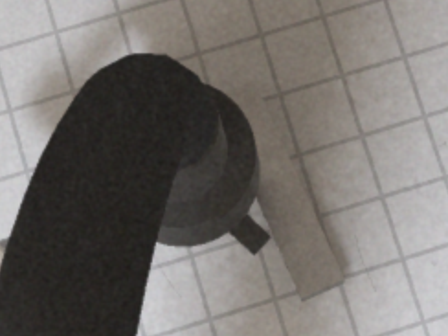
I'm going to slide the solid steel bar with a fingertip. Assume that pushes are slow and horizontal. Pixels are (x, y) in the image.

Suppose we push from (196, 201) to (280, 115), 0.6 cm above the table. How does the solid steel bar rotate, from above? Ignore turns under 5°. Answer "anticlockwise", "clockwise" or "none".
clockwise
